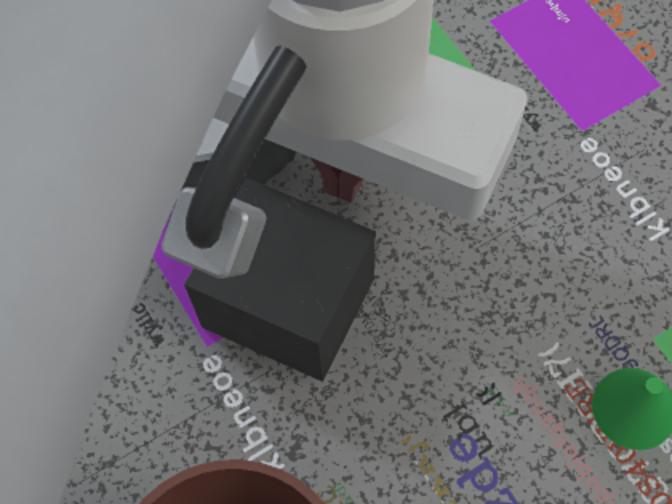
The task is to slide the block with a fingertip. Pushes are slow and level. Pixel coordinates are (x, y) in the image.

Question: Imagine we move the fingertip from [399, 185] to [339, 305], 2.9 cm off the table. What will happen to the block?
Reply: It slides, and turns clockwise by about 40° (seen from above).
